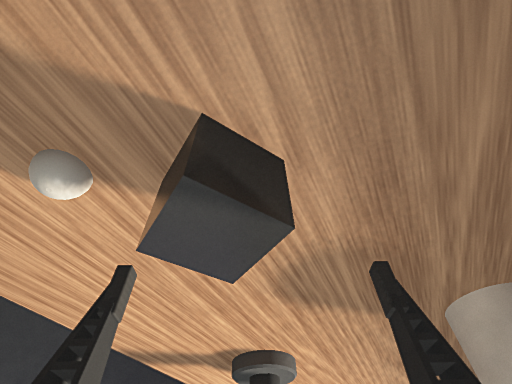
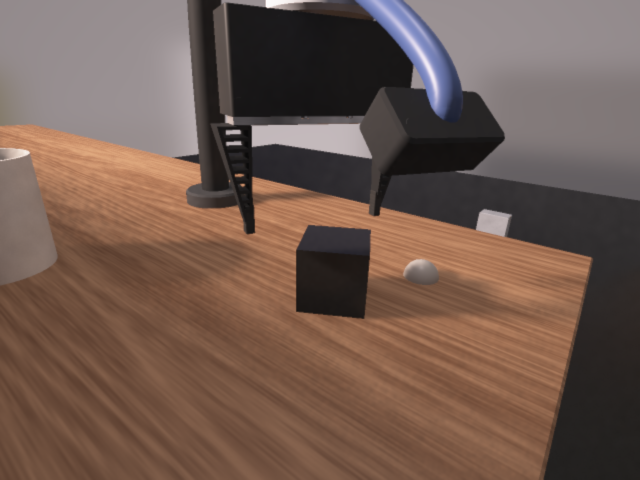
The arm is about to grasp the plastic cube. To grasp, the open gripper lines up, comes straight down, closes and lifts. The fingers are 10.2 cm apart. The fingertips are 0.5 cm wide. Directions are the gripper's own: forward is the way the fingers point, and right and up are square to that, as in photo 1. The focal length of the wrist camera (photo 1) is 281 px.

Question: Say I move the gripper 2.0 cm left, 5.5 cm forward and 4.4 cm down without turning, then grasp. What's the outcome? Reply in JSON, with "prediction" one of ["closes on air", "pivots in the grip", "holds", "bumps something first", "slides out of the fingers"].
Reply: {"prediction": "slides out of the fingers"}

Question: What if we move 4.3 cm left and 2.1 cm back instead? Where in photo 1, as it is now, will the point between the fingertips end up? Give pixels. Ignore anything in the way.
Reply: (138, 318)

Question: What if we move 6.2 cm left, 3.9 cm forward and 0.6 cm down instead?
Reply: (141, 215)

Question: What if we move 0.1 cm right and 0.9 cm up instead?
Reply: (256, 255)

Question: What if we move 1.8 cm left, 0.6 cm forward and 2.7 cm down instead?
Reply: (219, 289)

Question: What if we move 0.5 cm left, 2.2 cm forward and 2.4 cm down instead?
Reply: (244, 259)

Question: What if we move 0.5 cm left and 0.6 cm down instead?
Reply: (242, 276)

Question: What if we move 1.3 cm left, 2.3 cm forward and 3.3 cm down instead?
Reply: (231, 268)

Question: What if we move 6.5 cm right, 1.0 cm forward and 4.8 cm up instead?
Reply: (435, 161)
